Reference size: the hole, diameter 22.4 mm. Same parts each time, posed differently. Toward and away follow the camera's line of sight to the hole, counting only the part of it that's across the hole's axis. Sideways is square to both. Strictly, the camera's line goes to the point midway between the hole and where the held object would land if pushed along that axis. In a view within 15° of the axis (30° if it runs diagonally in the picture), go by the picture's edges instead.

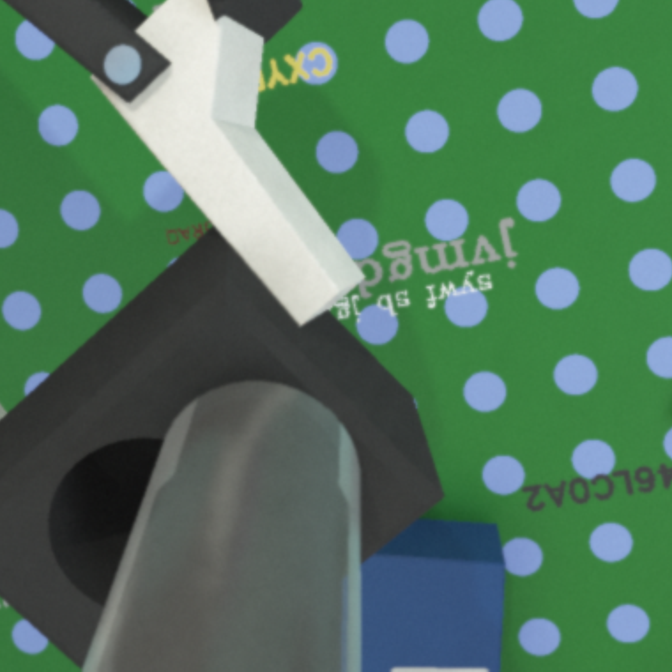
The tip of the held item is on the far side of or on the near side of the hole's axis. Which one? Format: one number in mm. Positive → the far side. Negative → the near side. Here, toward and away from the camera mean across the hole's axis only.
-9.6
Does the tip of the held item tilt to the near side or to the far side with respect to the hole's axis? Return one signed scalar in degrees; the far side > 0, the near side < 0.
0
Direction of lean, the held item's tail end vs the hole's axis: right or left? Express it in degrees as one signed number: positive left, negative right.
5
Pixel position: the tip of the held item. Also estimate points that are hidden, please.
(259, 470)
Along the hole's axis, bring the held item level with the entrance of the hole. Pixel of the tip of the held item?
(259, 459)
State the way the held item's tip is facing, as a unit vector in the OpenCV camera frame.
[0.11, -0.24, 0.96]
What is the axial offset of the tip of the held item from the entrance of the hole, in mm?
2.4 mm

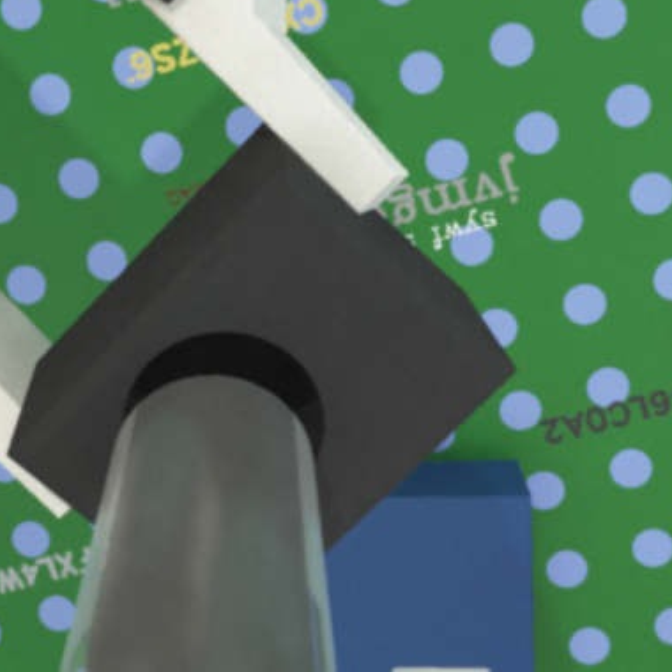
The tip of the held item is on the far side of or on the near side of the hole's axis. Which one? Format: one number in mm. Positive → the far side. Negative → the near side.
2.3
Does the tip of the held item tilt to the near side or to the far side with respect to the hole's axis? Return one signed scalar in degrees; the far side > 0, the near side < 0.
0
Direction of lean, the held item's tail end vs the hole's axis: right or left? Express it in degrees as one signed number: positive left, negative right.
3
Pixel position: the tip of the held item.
(213, 463)
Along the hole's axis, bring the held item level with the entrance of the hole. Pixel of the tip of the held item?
(212, 446)
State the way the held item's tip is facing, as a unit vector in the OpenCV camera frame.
[0.03, -0.25, 0.97]
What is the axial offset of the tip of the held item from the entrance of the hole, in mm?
3.9 mm

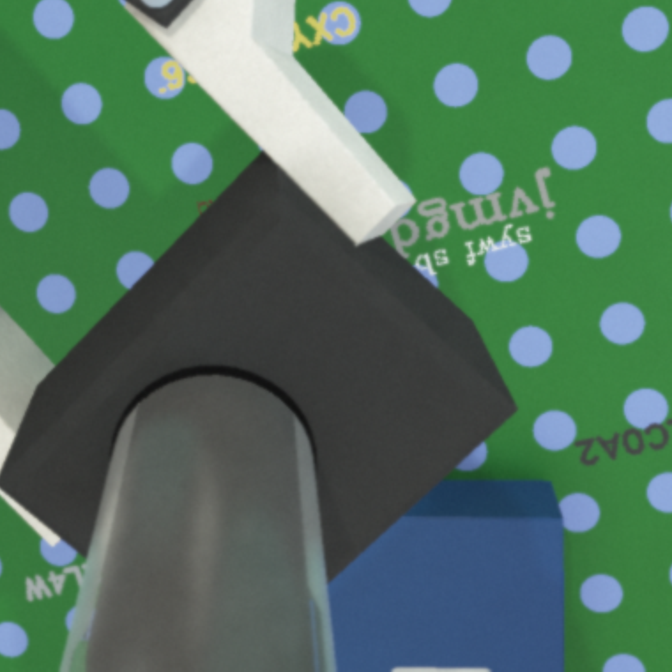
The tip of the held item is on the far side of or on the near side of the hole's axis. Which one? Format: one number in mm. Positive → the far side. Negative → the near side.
0.0
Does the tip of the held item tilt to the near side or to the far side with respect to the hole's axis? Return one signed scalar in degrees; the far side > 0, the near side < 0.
0
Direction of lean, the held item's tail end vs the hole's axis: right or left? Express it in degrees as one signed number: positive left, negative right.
0
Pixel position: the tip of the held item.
(213, 463)
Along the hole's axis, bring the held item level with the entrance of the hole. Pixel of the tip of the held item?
(213, 461)
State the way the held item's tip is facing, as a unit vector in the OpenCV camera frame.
[0.03, -0.25, 0.97]
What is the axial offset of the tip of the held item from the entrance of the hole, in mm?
0.6 mm

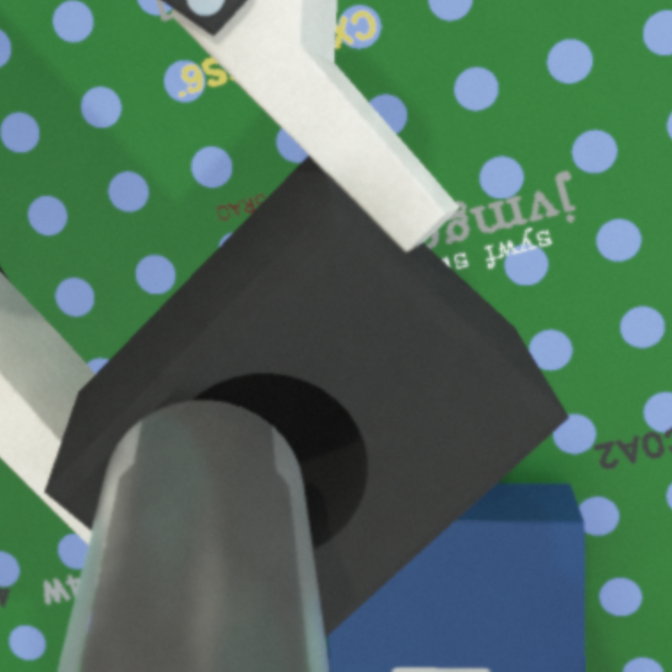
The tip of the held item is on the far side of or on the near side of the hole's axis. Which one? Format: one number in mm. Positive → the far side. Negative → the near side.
2.4
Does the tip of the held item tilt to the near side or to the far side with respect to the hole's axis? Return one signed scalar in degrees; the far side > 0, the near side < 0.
3
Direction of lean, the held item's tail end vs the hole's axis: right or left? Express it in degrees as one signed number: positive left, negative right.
-1
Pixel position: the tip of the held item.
(203, 490)
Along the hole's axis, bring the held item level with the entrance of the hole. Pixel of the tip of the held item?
(204, 486)
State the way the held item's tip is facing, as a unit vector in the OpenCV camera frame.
[0.01, -0.20, 0.98]
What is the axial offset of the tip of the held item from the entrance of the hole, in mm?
0.7 mm

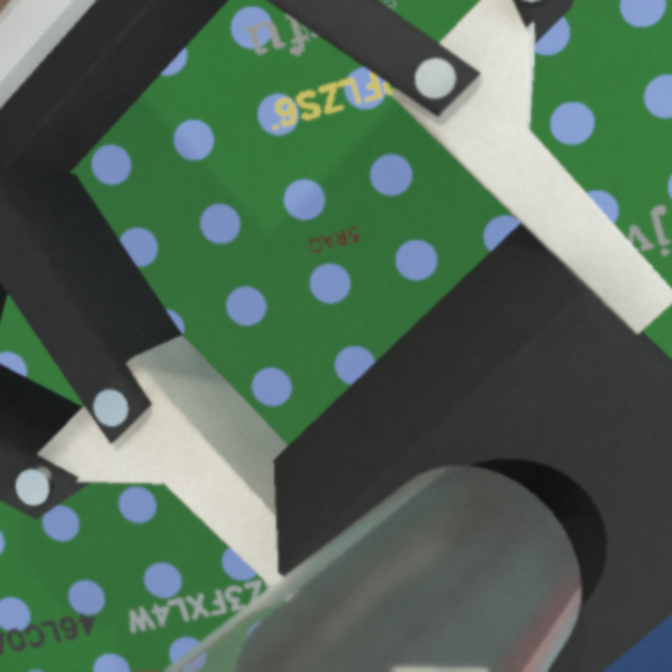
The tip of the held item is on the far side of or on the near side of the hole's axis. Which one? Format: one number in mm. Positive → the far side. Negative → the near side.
-4.3
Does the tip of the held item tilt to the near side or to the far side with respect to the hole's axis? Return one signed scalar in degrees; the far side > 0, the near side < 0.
20
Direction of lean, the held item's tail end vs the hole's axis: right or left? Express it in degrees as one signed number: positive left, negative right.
24
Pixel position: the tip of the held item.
(477, 566)
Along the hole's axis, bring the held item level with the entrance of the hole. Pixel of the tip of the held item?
(464, 527)
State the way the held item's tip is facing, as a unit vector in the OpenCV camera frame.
[0.51, -0.08, 0.85]
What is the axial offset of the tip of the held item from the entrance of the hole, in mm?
7.4 mm

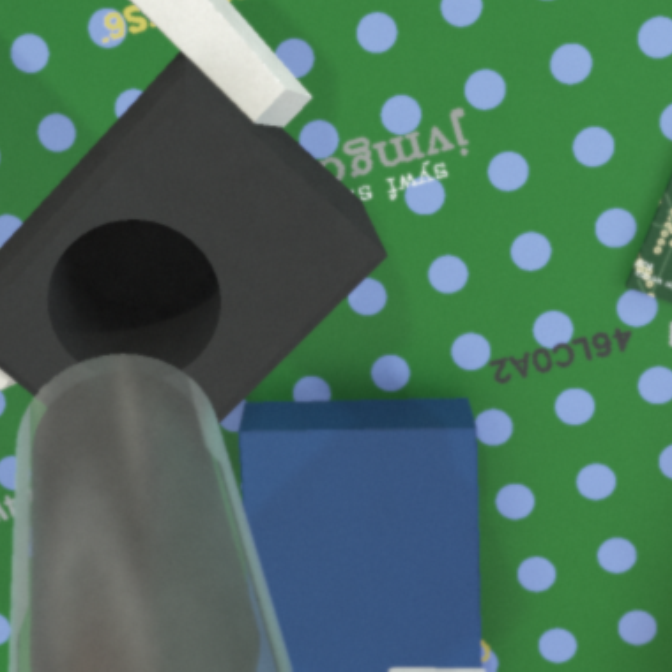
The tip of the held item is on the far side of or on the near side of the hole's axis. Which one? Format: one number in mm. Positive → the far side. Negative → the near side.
5.0
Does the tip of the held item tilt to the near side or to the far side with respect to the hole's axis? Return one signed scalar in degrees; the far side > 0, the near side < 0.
-1
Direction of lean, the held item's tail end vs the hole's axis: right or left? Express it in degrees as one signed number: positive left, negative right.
-8
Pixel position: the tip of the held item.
(118, 441)
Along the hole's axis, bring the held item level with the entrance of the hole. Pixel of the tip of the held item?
(134, 338)
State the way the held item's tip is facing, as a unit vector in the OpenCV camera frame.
[-0.15, -0.30, 0.94]
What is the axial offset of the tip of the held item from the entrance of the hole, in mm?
28.4 mm

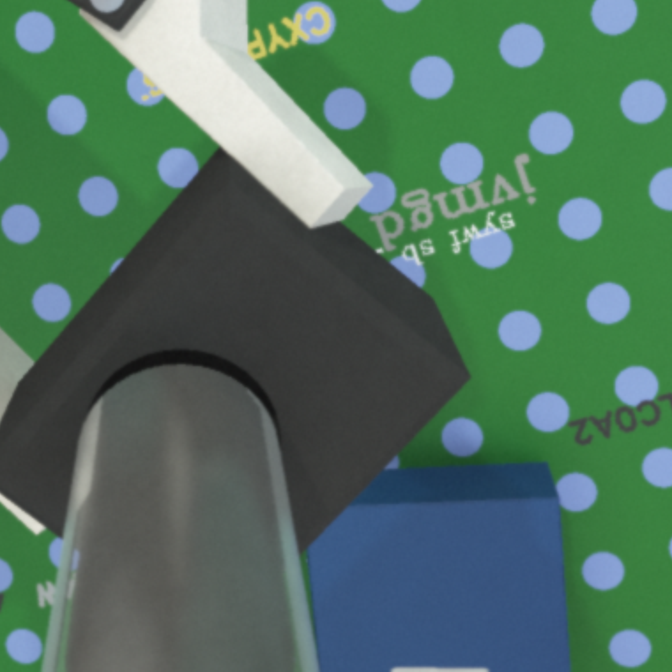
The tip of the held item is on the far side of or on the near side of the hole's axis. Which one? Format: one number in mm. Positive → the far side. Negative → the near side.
-1.9
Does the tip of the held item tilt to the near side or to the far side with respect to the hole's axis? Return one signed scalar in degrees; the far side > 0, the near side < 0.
-2
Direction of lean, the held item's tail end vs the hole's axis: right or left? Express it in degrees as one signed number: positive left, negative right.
-3
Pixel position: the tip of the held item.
(178, 452)
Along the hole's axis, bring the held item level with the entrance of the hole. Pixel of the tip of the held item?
(181, 426)
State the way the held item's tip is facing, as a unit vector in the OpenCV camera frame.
[-0.04, -0.28, 0.96]
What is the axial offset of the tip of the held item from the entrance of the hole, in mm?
6.2 mm

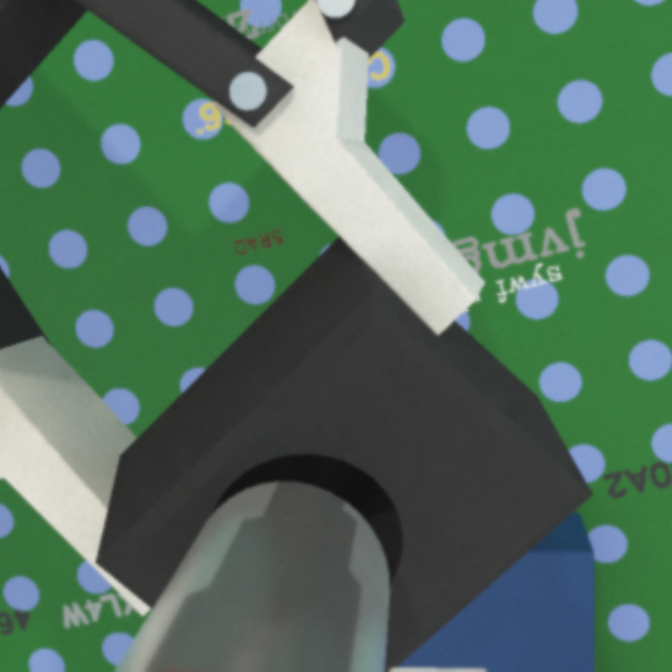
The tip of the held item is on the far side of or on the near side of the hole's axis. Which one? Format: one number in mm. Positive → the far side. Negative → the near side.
-0.5
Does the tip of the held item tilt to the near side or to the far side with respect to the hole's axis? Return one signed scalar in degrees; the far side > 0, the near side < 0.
14
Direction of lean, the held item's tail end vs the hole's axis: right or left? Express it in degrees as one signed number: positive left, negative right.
7
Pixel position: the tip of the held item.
(289, 577)
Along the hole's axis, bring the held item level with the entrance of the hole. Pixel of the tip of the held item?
(287, 539)
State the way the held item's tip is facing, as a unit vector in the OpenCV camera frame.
[0.17, -0.01, 0.99]
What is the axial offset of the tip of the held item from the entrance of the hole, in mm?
7.6 mm
